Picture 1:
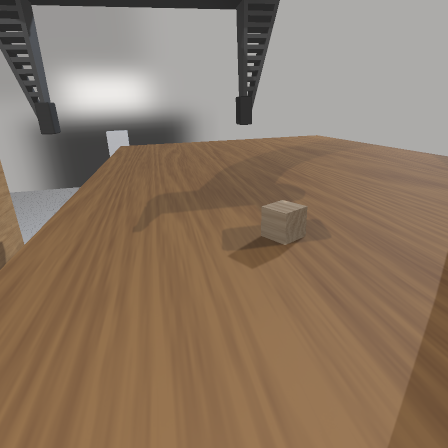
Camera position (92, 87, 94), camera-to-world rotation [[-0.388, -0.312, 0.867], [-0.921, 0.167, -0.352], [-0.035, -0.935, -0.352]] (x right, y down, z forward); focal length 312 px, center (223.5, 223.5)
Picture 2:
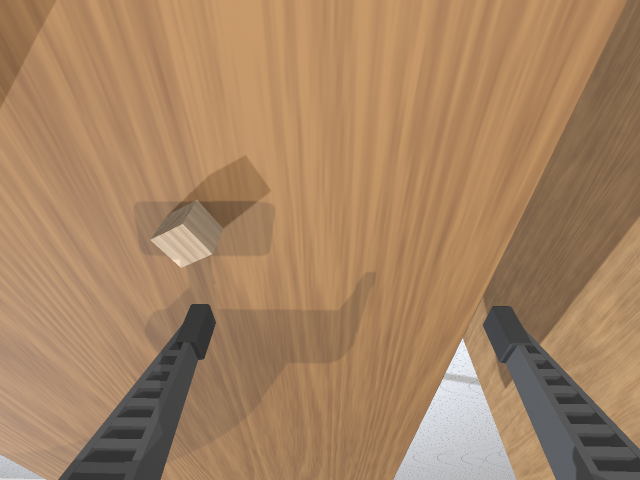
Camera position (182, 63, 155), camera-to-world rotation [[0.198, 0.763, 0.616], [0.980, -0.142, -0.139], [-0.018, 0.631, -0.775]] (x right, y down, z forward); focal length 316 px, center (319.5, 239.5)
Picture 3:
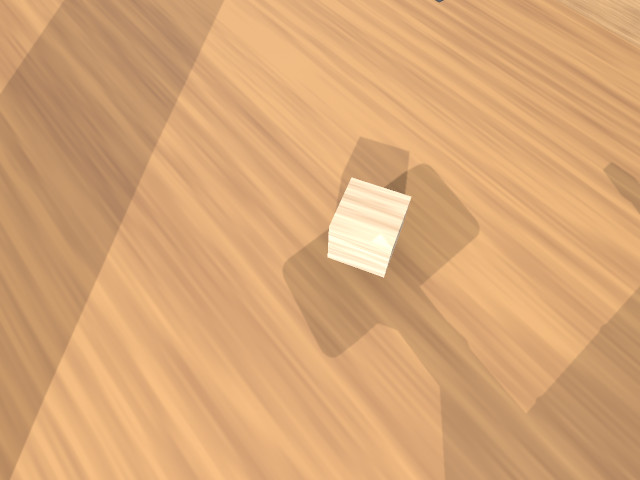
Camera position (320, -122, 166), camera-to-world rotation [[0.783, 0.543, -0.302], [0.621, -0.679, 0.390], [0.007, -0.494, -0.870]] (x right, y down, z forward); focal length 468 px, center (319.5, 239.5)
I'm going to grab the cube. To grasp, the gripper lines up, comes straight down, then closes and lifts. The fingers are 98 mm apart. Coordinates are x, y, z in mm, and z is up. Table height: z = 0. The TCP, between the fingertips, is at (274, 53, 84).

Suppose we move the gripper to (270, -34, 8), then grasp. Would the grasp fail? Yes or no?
No

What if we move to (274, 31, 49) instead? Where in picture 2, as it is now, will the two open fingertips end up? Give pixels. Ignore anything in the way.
(189, 257) and (404, 258)

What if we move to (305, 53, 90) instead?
(239, 373) and (483, 375)

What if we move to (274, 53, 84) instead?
(213, 313) and (486, 315)

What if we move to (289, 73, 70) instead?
(282, 302) and (520, 303)

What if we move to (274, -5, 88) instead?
(67, 339) and (327, 342)

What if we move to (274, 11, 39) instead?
(159, 248) and (359, 249)

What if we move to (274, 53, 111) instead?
(187, 389) and (523, 393)
